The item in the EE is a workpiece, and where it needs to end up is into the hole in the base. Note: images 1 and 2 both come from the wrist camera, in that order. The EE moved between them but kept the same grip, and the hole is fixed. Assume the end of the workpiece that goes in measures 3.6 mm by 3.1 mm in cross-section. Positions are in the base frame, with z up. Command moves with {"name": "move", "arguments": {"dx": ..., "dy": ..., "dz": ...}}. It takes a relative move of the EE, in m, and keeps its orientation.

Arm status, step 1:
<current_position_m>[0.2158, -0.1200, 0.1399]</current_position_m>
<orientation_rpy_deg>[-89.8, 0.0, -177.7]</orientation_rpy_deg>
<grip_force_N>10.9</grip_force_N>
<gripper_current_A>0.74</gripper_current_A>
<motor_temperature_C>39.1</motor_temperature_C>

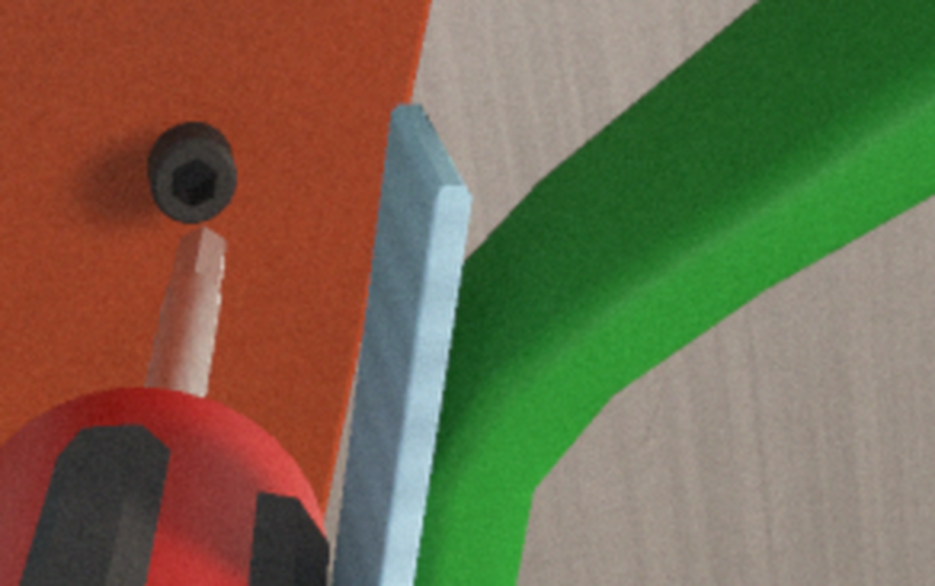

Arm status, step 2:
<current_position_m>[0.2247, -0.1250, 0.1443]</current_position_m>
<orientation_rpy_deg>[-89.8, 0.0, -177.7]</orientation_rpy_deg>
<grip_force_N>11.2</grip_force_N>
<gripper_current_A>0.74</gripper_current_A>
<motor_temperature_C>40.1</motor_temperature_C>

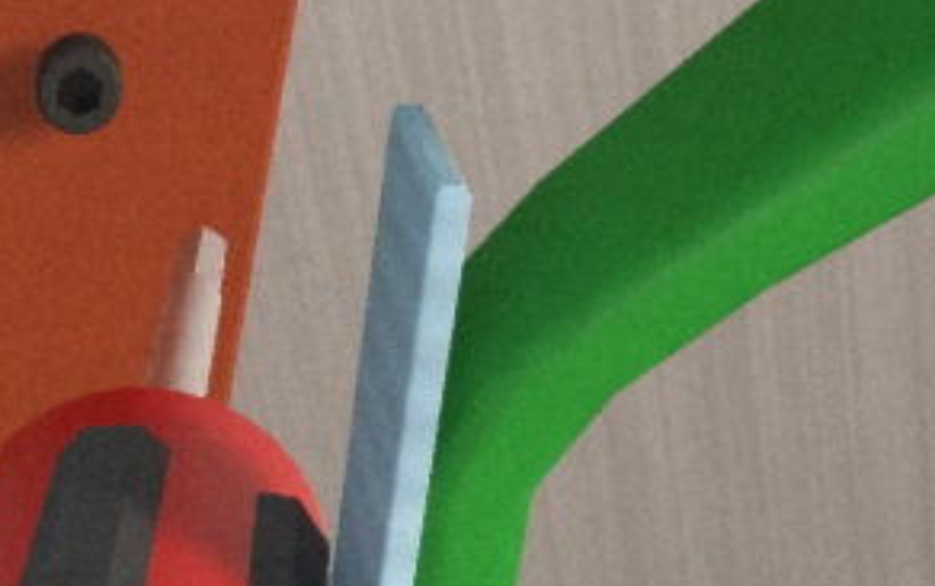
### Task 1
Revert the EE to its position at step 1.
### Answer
{"name": "move", "arguments": {"dx": -0.0089, "dy": 0.0050, "dz": -0.0044}}
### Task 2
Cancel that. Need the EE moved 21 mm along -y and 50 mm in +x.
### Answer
{"name": "move", "arguments": {"dx": 0.0500, "dy": -0.0210, "dz": 0.0000}}
